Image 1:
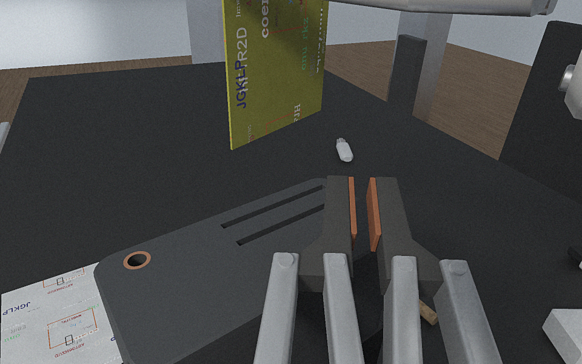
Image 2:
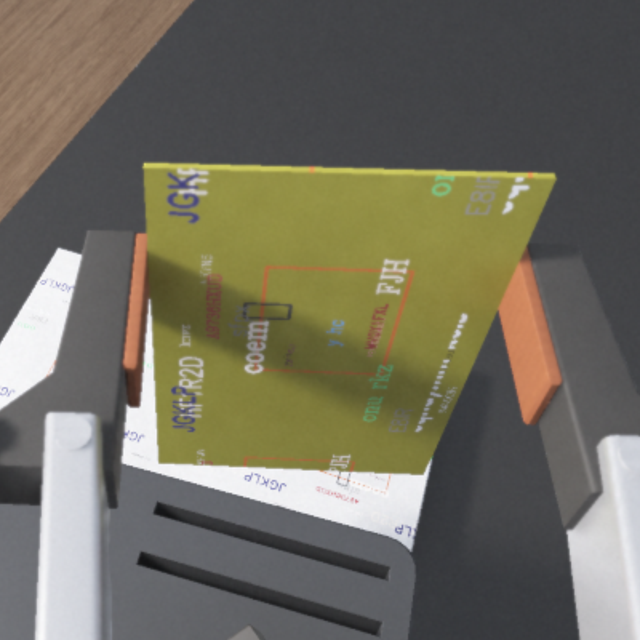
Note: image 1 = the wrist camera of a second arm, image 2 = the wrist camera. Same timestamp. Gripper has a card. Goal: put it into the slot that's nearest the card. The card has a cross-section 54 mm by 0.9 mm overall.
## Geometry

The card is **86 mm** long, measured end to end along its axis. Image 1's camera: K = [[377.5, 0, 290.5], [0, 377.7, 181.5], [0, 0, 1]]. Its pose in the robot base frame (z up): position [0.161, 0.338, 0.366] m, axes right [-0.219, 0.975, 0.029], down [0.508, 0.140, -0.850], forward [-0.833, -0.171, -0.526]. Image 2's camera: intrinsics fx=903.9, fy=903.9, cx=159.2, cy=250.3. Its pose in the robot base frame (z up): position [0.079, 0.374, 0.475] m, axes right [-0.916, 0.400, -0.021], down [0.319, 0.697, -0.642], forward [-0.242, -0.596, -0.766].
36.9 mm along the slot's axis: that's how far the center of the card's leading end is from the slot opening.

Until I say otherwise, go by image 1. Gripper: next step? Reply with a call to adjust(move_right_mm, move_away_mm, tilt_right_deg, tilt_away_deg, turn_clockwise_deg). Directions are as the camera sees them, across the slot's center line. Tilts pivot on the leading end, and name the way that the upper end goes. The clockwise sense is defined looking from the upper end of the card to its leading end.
adjust(-0.9, -1.2, 0, 0, 14)
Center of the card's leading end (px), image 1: (281, 127)
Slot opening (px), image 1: (277, 204)
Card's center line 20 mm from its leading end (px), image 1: (281, 78)
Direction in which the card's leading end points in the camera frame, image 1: [-0.03, 0.85, 0.53]
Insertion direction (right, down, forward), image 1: [-0.03, 0.85, 0.53]
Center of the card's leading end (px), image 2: (289, 467)
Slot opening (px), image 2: (269, 539)
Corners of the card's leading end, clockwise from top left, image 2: (165, 460), (415, 471), (416, 475), (164, 464)
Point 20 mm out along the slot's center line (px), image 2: (275, 503)
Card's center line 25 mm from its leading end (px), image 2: (301, 405)
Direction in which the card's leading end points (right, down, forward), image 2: [0.02, 0.64, 0.77]
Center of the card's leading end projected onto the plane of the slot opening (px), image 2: (275, 539)
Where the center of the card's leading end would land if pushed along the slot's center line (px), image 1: (279, 202)
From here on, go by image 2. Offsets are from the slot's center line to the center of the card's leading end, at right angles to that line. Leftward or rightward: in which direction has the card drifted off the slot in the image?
Rightward
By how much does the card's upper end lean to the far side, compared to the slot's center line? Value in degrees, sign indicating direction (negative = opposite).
0
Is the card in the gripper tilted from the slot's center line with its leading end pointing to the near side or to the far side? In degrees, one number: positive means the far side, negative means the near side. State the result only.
0
